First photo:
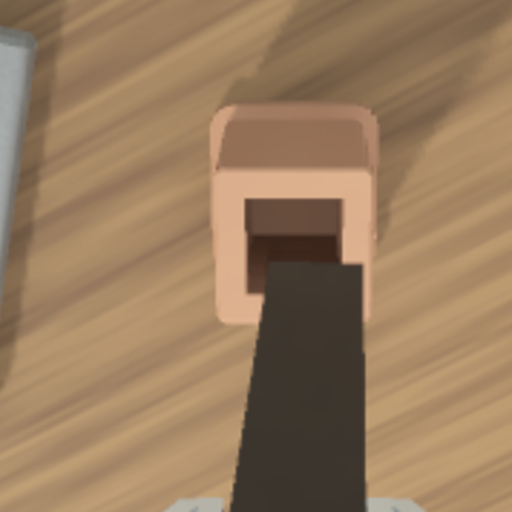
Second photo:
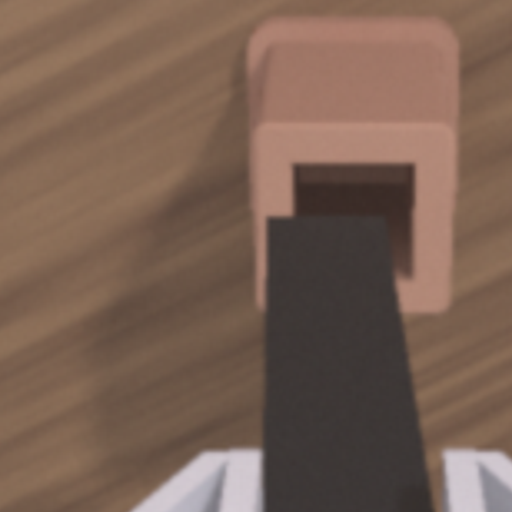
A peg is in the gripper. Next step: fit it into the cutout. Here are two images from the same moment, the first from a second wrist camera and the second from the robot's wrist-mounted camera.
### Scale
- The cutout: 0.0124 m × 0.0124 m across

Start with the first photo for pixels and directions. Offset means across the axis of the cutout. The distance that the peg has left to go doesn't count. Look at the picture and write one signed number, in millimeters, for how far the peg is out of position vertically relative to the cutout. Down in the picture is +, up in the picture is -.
+2.0 mm

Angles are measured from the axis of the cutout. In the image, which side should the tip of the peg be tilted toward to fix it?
Left

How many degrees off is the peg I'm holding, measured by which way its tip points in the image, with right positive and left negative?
2°

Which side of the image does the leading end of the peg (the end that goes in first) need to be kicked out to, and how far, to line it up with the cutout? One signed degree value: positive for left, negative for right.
2°

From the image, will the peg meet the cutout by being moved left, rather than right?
Yes

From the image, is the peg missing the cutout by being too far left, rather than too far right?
No

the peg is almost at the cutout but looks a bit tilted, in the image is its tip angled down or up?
its tip is angled up.
